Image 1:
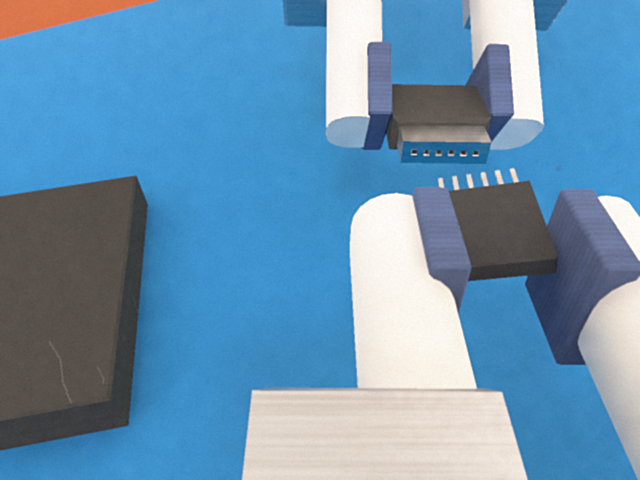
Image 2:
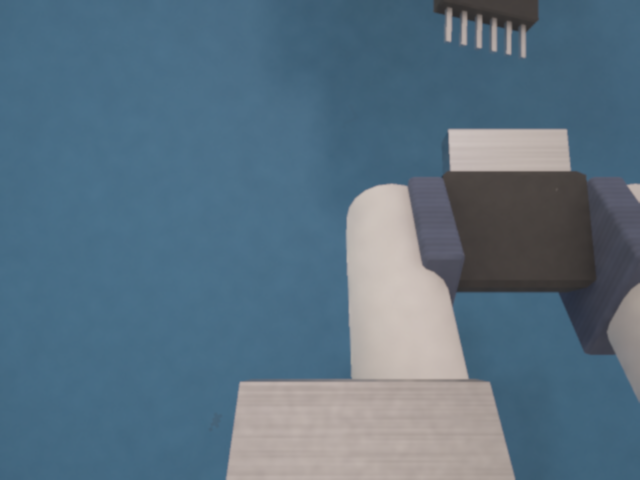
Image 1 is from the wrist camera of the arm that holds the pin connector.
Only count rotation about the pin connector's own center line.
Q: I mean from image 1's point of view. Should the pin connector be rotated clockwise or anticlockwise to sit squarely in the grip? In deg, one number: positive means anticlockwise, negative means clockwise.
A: -13

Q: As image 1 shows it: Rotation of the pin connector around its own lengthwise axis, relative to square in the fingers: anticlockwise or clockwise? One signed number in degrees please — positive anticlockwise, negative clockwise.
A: 13

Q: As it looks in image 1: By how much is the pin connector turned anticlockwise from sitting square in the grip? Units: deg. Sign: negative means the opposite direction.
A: 13

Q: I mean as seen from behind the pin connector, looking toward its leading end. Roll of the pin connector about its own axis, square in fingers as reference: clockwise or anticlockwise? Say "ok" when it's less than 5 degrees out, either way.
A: anticlockwise
